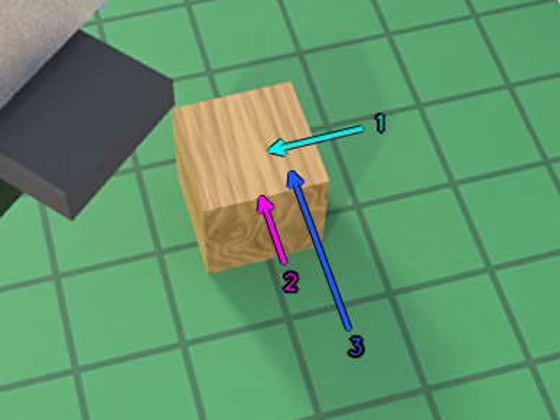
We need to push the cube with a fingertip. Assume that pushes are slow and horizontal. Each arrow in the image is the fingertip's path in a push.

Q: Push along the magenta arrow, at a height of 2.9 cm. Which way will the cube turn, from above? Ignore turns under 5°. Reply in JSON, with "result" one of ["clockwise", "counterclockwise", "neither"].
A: {"result": "neither"}
